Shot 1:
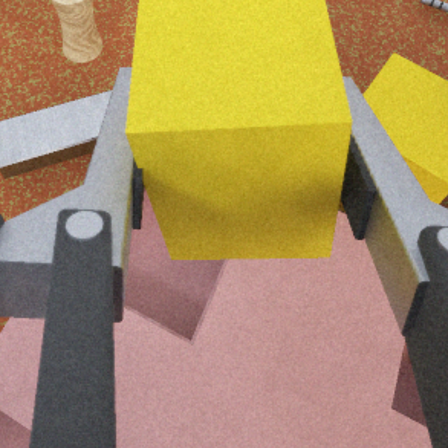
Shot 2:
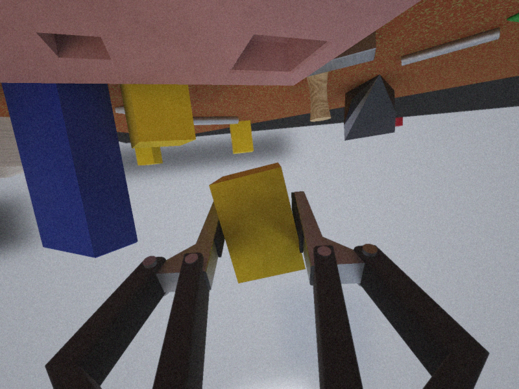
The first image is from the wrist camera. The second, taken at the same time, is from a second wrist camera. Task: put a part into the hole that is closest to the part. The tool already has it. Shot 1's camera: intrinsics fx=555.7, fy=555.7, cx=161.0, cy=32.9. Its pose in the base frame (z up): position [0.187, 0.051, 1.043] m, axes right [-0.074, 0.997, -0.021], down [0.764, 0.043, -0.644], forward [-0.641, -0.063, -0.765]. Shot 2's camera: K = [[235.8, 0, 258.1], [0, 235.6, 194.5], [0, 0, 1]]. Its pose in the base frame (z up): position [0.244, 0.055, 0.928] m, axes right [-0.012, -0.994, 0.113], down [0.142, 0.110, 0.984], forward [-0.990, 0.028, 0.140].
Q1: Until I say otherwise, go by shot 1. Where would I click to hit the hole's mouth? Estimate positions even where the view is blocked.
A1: (163, 253)

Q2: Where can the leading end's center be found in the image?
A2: (244, 186)

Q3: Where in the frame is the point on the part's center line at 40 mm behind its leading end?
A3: (233, 65)

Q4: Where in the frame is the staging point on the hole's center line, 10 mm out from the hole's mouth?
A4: (162, 241)

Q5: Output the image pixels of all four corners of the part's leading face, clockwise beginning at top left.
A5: (175, 129), (308, 123), (330, 257), (171, 260)

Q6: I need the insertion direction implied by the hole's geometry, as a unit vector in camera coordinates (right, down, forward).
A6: [0.02, 0.64, 0.76]

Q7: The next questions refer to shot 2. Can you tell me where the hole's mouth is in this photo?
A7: (276, 58)

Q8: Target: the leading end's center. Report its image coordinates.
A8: (247, 172)

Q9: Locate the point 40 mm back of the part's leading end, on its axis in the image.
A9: (268, 250)

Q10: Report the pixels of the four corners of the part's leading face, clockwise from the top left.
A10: (208, 185), (222, 176), (278, 162), (281, 166)

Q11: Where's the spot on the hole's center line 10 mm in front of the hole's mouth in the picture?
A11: (278, 82)

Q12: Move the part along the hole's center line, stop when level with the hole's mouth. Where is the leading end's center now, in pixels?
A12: (234, 63)

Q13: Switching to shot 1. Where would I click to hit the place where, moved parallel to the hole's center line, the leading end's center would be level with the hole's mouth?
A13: (228, 261)

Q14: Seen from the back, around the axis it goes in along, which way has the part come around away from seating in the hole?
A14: Counterclockwise

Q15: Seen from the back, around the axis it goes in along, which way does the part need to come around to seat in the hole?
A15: Clockwise

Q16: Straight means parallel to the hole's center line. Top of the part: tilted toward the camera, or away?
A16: Away

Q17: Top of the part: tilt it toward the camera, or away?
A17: Toward

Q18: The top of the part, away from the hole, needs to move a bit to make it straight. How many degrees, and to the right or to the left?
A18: 8° to the right

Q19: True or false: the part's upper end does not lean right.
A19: true

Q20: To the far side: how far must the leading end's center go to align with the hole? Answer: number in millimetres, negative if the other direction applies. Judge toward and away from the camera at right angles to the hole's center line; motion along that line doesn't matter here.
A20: 0.0
